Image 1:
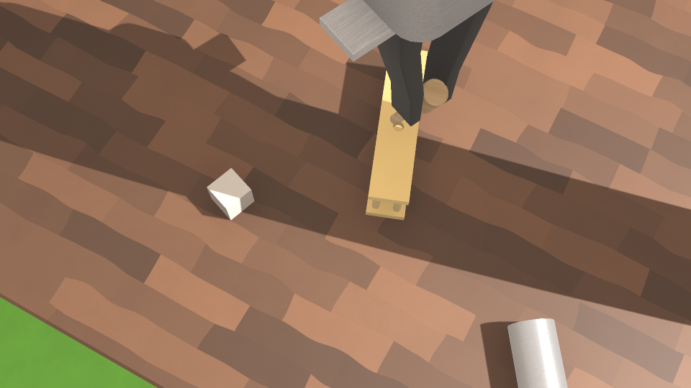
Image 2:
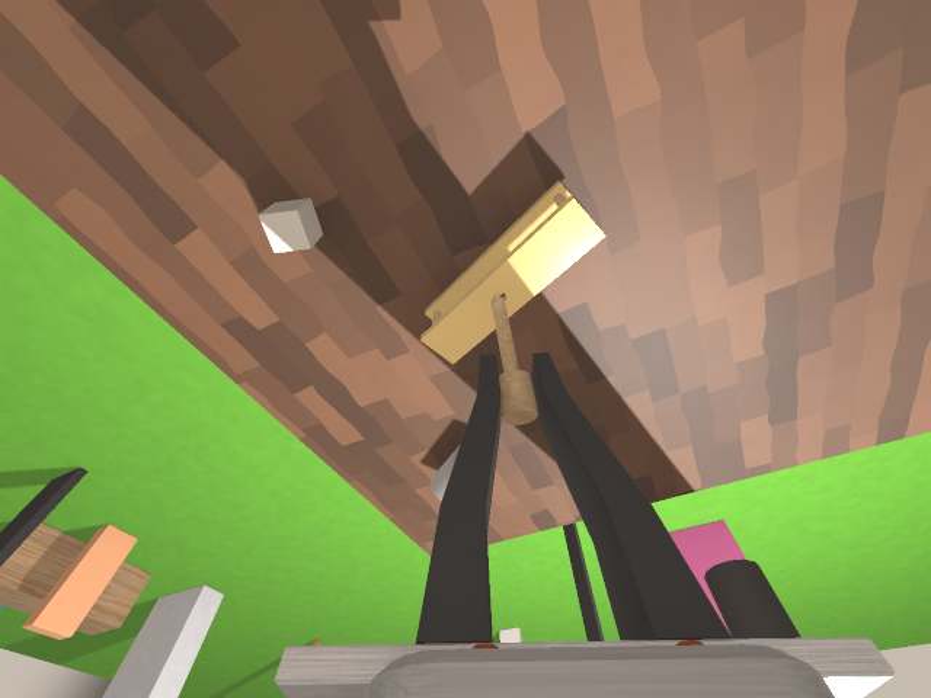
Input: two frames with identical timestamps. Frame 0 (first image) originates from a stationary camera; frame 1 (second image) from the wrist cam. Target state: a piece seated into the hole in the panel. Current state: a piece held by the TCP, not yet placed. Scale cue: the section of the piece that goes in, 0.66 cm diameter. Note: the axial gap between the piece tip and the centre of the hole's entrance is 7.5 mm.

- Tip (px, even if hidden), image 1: (394, 119)
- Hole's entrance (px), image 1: (398, 126)
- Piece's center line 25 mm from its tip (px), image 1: (409, 109)
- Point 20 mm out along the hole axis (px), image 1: (401, 111)
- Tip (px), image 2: (497, 300)
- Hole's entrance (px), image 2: (499, 297)
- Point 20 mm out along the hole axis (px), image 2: (503, 318)
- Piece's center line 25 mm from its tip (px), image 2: (505, 341)
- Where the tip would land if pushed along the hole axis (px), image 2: (496, 293)
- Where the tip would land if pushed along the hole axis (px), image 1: (393, 124)
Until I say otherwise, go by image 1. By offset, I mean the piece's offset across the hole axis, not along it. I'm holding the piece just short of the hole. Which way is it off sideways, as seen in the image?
Left.
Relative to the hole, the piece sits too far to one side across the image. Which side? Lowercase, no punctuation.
left
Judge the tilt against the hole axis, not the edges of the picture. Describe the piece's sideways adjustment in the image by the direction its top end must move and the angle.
Left, 17°
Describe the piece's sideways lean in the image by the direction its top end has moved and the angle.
Right, 17°
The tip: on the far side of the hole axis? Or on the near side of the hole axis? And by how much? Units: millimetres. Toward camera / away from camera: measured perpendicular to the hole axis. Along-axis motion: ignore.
0.5 mm to the far side
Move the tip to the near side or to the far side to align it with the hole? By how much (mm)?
0.5 mm to the near side
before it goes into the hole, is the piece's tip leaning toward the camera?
no
